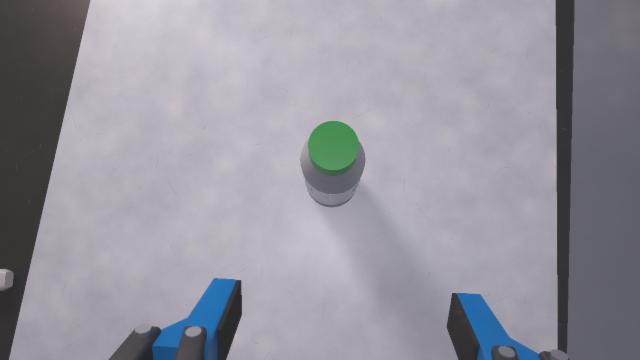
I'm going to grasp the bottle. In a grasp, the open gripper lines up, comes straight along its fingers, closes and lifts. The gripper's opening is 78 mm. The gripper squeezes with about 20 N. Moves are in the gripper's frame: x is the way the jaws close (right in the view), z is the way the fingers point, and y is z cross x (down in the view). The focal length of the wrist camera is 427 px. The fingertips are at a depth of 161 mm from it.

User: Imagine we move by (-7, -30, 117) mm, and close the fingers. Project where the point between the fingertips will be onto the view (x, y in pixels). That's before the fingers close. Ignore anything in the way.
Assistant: (334, 147)

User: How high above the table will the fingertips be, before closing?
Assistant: 78 mm

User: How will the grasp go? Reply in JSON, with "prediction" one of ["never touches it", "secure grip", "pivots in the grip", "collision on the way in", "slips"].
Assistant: {"prediction": "secure grip"}

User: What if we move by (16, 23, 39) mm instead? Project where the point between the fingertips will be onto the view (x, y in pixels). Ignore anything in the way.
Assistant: (373, 298)

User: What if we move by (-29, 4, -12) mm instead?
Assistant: (262, 327)

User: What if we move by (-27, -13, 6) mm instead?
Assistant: (276, 261)

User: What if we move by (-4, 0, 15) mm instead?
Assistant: (335, 280)
